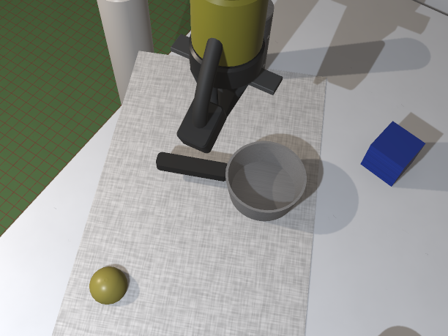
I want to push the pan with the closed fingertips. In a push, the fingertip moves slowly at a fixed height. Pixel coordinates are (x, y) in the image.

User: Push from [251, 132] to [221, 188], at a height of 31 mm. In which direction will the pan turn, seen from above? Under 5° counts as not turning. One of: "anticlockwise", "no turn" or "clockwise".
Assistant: anticlockwise
